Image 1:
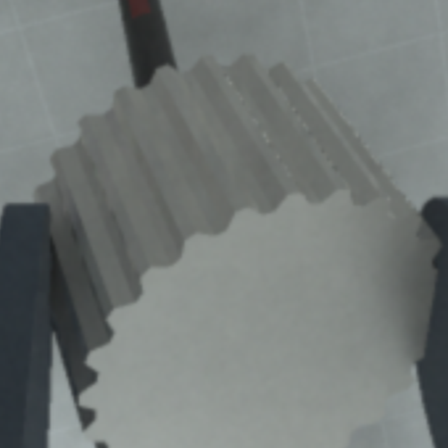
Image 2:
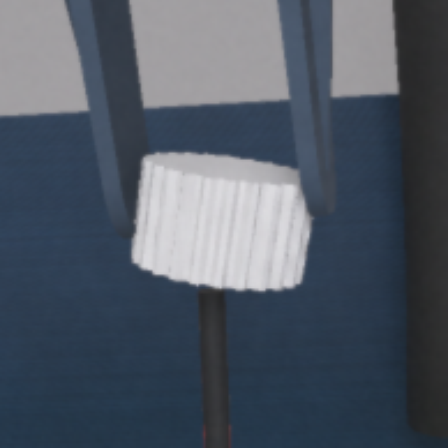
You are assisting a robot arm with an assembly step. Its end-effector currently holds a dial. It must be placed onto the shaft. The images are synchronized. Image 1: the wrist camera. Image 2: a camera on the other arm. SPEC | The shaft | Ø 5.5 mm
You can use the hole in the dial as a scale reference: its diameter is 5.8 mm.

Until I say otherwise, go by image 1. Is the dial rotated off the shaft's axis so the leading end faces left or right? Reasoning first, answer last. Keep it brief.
Leading end at (194, 197)
10 mm back along its center line: (231, 270)
If it were straight, that would be at (212, 272)
The difference has a component of 19.2 px right
At about 10.91 px/mm, that's 19.2 / 10.91 = 1.8 mm
Its tail end leans asin(1.8 / 10) = 10° that way, so its leading end points left
So: Left
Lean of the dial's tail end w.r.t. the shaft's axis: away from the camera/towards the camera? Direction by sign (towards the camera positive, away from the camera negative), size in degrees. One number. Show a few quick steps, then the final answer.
Leading end at (194, 197)
10 mm back along its center line: (231, 270)
If it were straight, that would be at (212, 272)
The difference has a component of 3.8 px away from the camera
At about 8.15 px/mm, that's 3.8 / 8.15 = 0.5 mm
Its tail end leans asin(0.5 / 10) = 3° that way, so its leading end points towards the camera
So: -3
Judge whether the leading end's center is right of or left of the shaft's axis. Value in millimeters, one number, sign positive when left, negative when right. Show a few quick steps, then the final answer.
Leading end at (194, 197), shaft at (178, 175)
Gap along the axis ≈ 4.3 mm
Pushed straight on, it lands at (188, 169)
Its miss has a component of 11.3 px right
Scale that way ≈ 9.67 px/mm
Offset = 11.3 / 9.67 = 1.2 mm
So: -1.2
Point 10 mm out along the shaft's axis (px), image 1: (193, 245)
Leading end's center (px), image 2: (216, 268)
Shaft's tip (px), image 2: (211, 290)
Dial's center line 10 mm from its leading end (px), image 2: (223, 217)
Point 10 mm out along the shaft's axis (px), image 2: (209, 239)
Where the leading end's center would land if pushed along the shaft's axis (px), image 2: (217, 289)
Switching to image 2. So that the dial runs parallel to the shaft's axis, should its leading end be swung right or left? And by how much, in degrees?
10 deg right
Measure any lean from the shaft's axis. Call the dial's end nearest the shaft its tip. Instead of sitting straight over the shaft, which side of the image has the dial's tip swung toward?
Left
